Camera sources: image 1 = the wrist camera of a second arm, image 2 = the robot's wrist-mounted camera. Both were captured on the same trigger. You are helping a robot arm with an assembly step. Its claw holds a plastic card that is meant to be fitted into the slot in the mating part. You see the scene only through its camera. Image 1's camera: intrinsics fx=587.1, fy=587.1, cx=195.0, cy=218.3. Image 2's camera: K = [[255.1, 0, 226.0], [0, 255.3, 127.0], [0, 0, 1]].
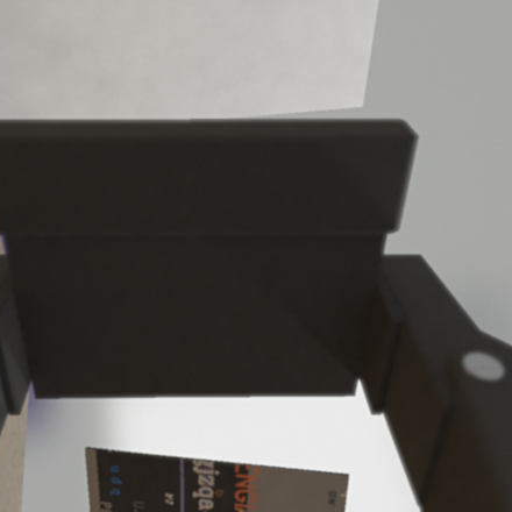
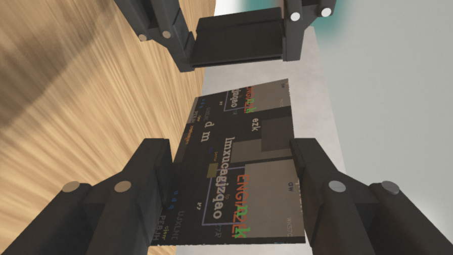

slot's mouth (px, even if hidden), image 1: (195, 390)
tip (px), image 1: (213, 460)
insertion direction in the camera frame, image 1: [0.00, -0.86, -0.51]
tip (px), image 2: (239, 88)
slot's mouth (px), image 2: (234, 61)
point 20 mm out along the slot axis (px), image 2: (232, 84)
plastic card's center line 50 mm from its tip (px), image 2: (229, 157)
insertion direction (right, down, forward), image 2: [0.08, -0.80, 0.60]
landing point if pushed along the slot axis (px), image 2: (241, 63)
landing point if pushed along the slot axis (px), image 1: (215, 383)

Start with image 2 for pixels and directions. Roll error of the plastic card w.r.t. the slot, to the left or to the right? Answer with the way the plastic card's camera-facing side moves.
left

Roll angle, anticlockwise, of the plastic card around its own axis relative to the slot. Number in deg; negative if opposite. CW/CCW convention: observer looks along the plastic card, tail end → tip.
8

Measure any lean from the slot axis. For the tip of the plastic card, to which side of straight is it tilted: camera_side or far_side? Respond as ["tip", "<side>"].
["tip", "far_side"]

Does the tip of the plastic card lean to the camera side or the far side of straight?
It leans to the far side, by 10°.

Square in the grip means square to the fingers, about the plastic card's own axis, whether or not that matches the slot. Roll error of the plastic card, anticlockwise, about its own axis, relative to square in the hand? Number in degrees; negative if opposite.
18

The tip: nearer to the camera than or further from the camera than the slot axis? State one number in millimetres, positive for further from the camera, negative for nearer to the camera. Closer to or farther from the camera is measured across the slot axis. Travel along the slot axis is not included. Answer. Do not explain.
1

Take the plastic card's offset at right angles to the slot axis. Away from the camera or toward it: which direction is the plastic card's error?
Away from the camera.

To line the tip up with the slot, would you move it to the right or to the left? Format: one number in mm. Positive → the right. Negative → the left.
-4

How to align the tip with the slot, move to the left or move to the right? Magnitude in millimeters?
left, 4 mm

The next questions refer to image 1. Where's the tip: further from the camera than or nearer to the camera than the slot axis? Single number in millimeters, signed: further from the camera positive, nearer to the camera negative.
2

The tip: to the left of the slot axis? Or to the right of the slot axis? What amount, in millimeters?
right, 4 mm

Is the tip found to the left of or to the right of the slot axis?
right
